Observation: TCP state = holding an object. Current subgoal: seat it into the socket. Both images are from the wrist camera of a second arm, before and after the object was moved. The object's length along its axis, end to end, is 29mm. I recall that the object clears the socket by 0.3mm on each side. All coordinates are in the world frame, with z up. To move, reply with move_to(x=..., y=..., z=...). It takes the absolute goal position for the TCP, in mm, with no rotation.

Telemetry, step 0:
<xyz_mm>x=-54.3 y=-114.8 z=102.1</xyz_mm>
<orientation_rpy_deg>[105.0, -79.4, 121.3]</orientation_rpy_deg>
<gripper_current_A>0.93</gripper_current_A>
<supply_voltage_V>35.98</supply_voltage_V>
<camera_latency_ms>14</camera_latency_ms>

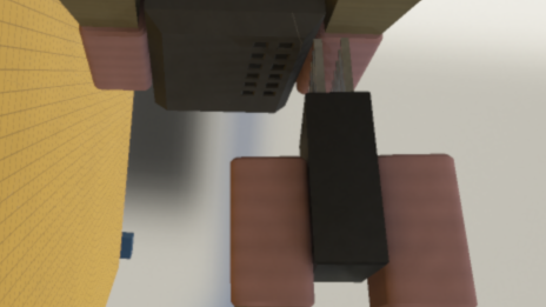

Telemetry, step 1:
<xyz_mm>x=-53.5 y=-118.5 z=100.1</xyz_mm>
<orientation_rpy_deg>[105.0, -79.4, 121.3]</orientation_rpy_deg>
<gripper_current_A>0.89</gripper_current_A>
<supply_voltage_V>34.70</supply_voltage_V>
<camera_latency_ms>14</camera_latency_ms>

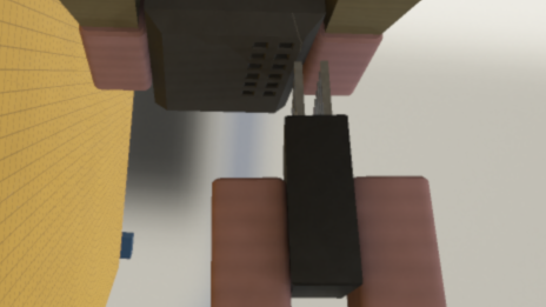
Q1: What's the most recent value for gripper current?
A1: 0.89 A
